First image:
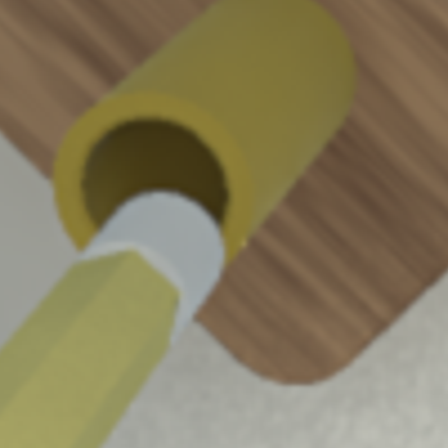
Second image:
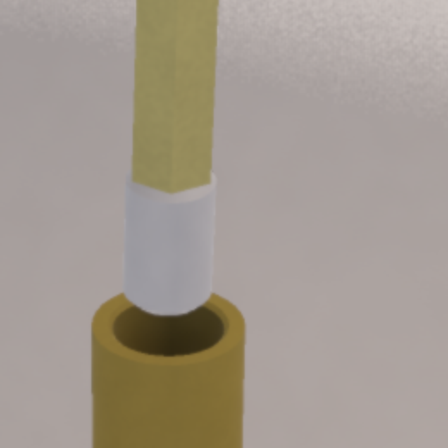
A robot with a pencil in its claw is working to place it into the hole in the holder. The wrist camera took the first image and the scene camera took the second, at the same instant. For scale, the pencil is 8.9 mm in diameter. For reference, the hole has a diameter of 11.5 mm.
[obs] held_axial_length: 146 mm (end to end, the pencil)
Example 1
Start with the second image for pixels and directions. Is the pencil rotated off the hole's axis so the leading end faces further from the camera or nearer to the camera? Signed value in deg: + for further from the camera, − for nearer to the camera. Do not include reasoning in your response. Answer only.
1.5

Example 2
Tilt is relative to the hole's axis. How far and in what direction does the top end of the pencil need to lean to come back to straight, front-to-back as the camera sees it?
1.5° away from the camera

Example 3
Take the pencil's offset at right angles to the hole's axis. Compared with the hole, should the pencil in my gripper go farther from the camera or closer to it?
It should go farther from the camera.

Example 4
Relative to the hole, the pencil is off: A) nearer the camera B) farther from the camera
A
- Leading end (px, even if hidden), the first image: (167, 246)
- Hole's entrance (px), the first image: (152, 192)
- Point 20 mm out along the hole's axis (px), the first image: (79, 267)
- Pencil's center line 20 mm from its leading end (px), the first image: (103, 330)
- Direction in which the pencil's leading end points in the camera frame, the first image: [0.05, -0.35, 0.94]
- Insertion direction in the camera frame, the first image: [0.09, -0.34, 0.93]
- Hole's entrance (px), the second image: (168, 324)
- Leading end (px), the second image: (166, 296)
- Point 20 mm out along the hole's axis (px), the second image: (170, 152)
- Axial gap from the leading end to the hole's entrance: 5 mm
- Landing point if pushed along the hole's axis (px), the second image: (166, 342)
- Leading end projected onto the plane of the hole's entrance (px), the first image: (185, 226)

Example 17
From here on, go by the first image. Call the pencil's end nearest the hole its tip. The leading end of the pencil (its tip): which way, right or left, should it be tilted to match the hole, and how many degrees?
Right, 1.9°

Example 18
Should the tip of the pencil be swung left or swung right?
It should be swung right.
